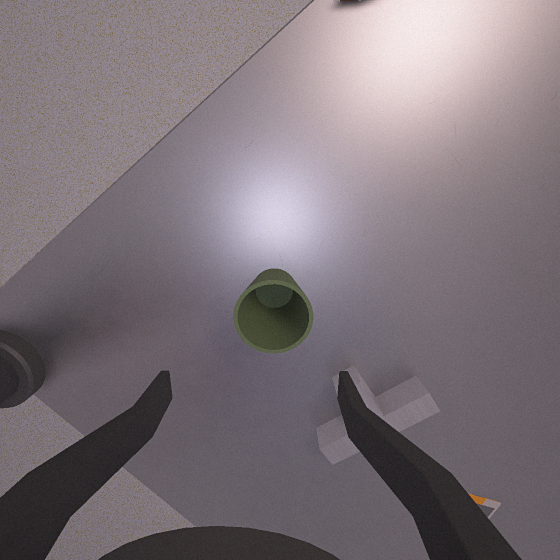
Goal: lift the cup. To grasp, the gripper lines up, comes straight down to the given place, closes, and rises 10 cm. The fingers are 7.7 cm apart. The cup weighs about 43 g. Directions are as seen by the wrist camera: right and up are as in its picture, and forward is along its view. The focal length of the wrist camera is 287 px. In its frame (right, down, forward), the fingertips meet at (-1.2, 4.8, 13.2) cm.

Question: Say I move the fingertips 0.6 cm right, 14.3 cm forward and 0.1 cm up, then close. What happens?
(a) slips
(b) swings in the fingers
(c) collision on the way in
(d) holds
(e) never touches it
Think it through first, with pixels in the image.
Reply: Open fingertips: (233, 329) and (314, 330)
Their height above the table: 3.7 cm
Way in: clear.
The fingers overlap it by 3.5 cm from their tips.
They meet a corner or a slope.
That's too steep for friction to hold.
Answer: a

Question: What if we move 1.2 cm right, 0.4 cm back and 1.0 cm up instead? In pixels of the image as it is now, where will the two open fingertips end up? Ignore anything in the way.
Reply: (193, 364) and (366, 365)

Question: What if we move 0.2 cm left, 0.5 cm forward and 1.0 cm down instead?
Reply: (170, 401) and (331, 401)

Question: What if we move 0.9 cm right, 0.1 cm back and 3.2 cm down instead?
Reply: (190, 456) and (358, 456)

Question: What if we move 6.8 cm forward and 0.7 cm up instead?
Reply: (208, 339) and (318, 340)

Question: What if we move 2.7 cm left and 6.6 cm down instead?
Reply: (112, 529) and (279, 528)

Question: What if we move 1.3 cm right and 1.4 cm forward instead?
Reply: (207, 374) and (358, 375)

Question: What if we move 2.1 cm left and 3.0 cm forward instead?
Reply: (154, 365) and (291, 366)

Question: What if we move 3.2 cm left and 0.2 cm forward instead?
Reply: (103, 382) and (268, 383)
